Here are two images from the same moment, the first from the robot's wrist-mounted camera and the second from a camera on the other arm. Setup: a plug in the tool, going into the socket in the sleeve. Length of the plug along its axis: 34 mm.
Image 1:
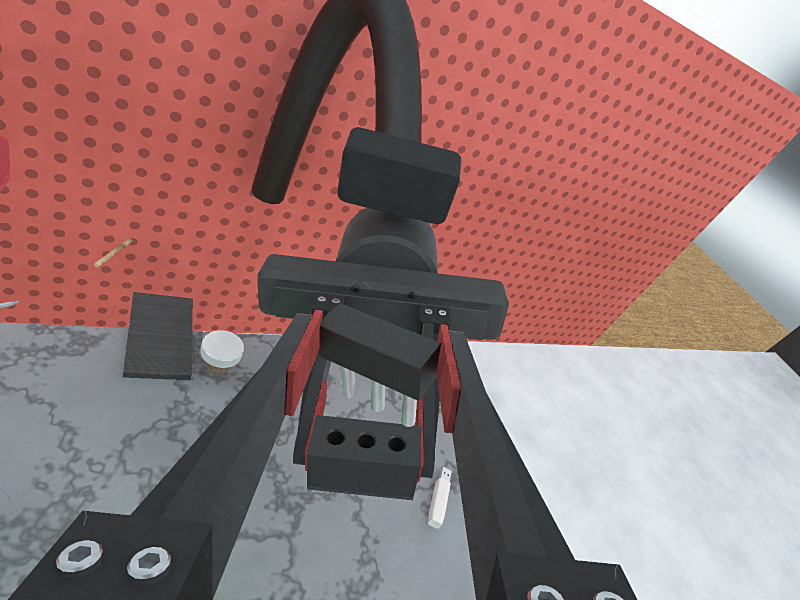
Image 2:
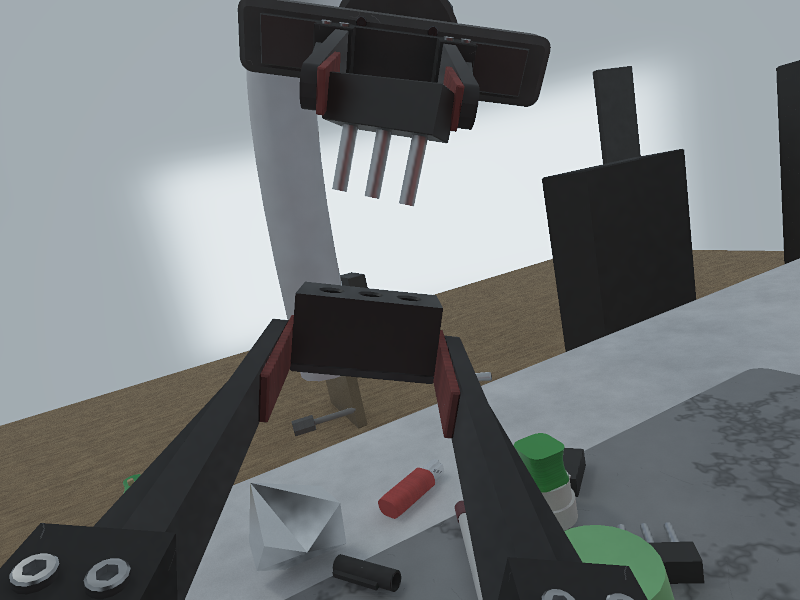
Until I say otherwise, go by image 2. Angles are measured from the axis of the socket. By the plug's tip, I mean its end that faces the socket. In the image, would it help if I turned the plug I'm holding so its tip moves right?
Yes

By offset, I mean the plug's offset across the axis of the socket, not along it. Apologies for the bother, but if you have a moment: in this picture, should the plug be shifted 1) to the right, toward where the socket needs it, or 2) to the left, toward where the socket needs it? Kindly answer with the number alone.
1

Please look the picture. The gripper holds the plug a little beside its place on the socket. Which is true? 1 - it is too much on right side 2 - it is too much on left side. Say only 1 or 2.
2

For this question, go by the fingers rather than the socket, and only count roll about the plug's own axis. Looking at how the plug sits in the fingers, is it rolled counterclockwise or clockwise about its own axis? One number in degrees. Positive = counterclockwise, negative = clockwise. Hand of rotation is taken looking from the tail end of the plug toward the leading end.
-27.3

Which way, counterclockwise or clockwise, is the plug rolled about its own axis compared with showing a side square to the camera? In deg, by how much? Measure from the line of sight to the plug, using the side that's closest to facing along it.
Clockwise, 28.1°

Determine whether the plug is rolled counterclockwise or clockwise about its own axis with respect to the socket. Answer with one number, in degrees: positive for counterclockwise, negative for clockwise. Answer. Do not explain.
-27.3

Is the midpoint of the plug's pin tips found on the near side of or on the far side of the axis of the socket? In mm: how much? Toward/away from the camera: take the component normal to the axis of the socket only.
Far side, 7 mm

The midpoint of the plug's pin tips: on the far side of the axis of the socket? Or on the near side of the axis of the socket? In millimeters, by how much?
Far side, 7 mm
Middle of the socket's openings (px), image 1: (366, 440)
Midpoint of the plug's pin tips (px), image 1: (377, 406)
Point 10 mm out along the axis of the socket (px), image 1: (368, 423)
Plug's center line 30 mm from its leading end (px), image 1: (377, 342)
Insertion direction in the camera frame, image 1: [-0.11, 0.78, 0.62]
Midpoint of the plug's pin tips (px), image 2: (371, 197)
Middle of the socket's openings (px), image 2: (370, 294)
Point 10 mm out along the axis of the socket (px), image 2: (373, 262)
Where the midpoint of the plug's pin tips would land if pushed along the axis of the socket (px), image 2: (362, 288)
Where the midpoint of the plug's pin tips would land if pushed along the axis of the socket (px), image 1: (371, 456)
